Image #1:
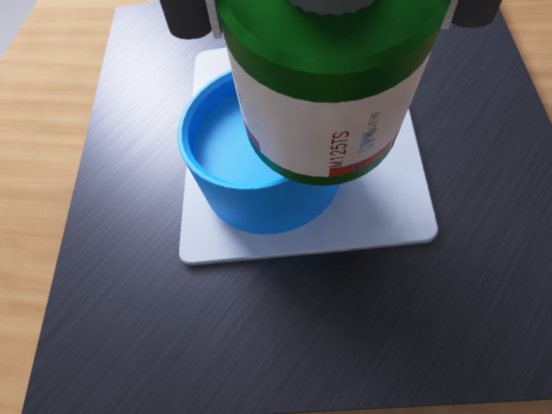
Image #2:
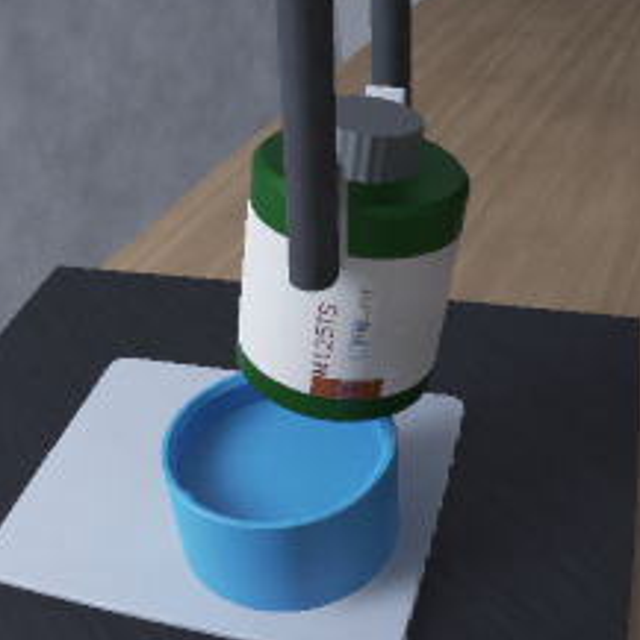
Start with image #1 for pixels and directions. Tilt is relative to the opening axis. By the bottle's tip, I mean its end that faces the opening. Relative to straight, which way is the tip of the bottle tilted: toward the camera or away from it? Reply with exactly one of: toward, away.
away
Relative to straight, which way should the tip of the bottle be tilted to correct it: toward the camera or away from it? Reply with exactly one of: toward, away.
toward
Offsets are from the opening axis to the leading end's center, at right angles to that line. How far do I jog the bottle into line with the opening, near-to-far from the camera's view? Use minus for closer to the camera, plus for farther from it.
+12.0 mm
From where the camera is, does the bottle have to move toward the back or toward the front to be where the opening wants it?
back
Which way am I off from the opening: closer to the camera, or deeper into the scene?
Closer to the camera.
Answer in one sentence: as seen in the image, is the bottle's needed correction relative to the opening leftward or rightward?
Its needed correction is leftward.
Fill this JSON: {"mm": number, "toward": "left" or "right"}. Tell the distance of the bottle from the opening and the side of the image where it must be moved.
{"mm": 23.6, "toward": "left"}
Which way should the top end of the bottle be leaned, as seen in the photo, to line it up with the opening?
Left
